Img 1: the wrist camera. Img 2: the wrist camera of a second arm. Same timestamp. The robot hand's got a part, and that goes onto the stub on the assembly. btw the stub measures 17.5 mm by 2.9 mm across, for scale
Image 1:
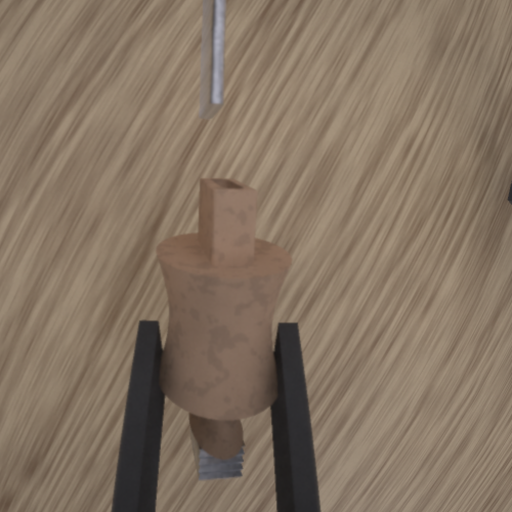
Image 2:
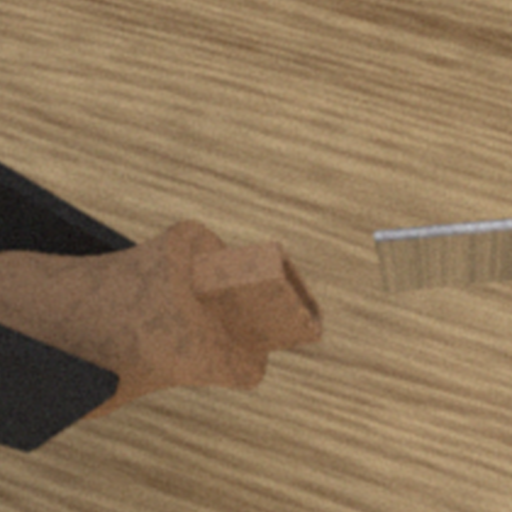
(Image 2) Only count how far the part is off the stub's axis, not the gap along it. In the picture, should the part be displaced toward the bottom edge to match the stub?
No

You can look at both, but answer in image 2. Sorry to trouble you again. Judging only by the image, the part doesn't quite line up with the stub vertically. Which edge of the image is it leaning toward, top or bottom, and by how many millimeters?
Bottom, 4.2 mm

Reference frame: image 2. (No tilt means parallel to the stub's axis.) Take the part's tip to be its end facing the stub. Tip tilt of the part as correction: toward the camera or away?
As correction, the tip should be tilted 6° away from the camera.

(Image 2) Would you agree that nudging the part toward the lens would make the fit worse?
Yes

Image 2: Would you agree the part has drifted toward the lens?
Yes

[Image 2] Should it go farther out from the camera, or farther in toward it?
Farther out from the camera, 0.8 mm.

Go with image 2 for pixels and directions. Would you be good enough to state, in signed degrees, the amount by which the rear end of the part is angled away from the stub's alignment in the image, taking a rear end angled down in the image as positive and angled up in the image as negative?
+5°

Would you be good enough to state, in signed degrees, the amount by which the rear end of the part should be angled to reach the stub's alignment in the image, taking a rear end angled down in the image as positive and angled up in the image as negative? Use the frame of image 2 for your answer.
-5°
